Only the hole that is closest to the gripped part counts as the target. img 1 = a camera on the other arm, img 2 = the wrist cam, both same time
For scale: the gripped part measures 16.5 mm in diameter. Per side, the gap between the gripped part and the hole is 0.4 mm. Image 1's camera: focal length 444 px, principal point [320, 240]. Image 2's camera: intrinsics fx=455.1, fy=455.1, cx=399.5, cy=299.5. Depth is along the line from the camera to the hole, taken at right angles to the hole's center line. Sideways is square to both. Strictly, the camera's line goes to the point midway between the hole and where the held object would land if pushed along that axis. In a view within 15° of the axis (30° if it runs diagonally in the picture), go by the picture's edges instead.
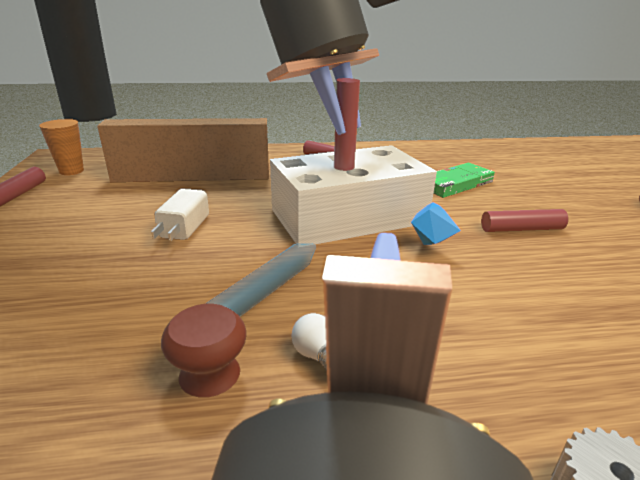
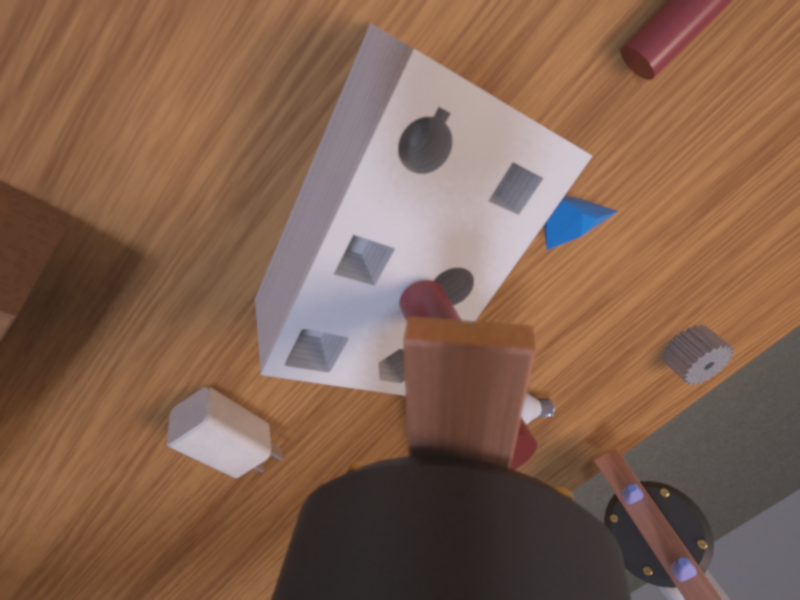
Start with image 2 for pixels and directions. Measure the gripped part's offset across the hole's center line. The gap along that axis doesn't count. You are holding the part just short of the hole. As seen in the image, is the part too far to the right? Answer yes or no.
No
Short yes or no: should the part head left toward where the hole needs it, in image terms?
No
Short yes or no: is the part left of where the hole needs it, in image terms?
Yes
